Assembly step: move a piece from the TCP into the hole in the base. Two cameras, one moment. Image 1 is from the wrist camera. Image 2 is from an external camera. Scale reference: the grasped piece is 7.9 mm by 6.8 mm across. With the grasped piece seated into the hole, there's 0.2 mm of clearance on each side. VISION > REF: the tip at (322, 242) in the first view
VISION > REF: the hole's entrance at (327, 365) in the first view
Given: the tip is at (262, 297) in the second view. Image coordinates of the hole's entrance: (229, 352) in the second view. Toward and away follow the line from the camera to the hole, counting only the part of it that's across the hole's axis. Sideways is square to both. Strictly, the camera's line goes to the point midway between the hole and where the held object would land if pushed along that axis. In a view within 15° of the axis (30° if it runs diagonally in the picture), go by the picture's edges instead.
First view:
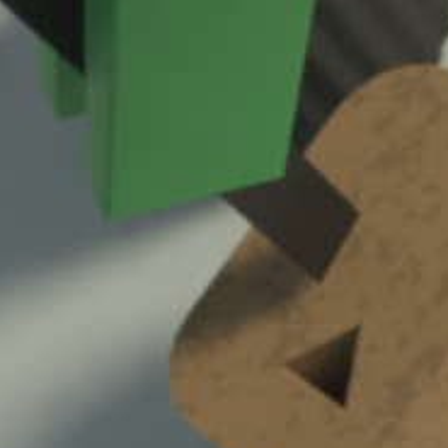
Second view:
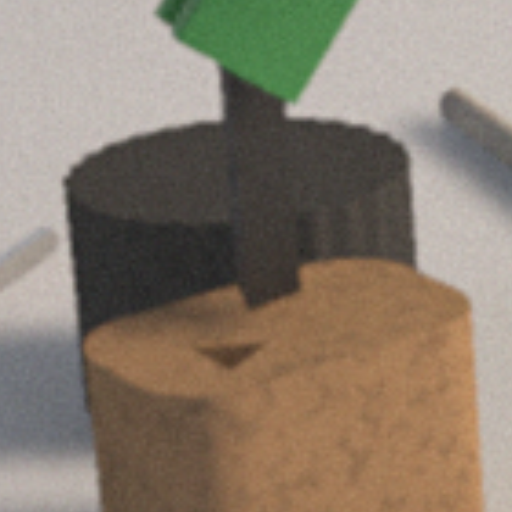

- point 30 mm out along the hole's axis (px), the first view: (172, 242)
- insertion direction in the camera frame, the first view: [0.55, 0.27, 0.79]
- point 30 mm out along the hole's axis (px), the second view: (206, 88)
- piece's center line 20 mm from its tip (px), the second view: (248, 129)
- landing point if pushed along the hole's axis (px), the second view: (263, 311)
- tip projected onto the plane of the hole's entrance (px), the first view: (330, 249)

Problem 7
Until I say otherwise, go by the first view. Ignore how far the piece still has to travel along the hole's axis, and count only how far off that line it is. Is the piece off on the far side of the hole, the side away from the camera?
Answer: Yes

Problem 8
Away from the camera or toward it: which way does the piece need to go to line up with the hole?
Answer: toward

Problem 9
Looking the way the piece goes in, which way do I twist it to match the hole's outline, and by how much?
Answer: Counterclockwise, 22°

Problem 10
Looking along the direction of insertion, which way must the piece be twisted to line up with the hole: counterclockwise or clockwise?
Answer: counterclockwise

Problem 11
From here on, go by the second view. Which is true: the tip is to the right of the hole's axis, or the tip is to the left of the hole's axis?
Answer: right
